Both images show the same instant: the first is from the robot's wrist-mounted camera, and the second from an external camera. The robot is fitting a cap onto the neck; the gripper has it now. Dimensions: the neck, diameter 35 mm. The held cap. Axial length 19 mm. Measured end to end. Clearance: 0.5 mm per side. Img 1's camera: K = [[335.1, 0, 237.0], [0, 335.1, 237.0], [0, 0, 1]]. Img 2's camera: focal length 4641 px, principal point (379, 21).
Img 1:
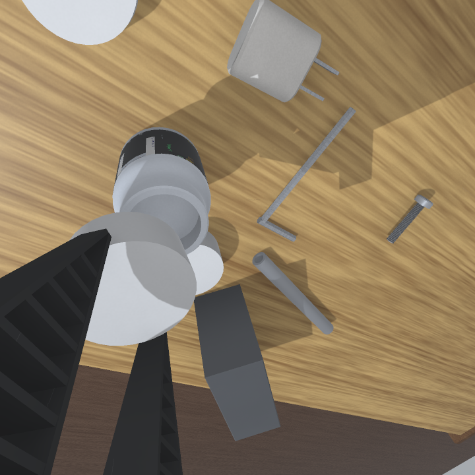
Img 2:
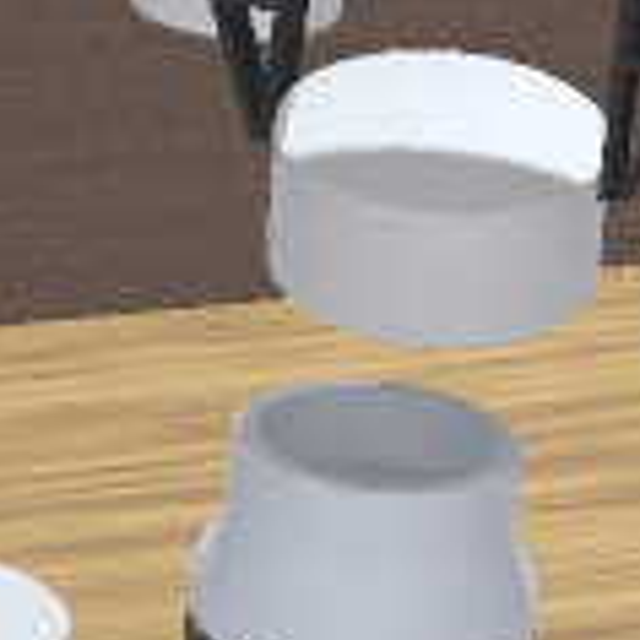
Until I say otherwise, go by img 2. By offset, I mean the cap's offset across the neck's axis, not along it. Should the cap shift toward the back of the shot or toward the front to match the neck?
Toward the front
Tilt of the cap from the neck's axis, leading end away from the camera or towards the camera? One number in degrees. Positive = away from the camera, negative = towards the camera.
9
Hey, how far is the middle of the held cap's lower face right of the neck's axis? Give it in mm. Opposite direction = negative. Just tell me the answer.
4.6
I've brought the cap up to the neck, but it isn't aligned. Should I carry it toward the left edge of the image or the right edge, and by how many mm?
The left edge, 4.6 mm
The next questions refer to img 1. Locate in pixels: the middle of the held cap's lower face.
(126, 263)
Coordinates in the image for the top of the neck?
(164, 226)
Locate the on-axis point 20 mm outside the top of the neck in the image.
(166, 258)
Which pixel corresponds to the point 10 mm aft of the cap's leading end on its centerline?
(129, 280)
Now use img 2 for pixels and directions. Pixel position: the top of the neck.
(377, 435)
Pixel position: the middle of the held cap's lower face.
(433, 263)
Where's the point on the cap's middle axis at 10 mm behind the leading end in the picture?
(438, 192)
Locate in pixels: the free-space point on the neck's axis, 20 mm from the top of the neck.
(392, 281)
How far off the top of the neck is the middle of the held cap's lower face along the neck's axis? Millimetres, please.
17.5 mm
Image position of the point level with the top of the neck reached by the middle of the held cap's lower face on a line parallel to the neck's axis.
(419, 396)
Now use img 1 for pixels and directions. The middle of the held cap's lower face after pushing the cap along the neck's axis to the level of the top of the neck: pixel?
(129, 234)
